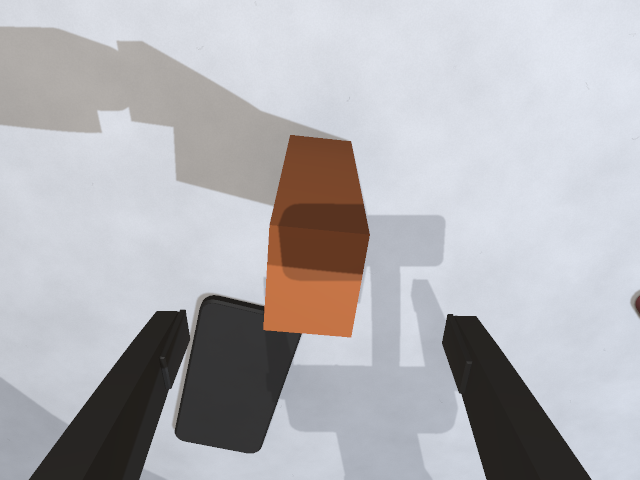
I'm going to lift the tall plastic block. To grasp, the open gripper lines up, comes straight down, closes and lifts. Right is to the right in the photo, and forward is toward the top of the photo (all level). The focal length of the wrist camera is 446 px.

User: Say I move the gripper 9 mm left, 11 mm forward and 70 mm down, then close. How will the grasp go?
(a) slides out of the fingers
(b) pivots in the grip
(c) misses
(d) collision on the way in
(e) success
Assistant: e

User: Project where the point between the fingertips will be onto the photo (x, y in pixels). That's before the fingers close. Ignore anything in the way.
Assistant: [296, 199]
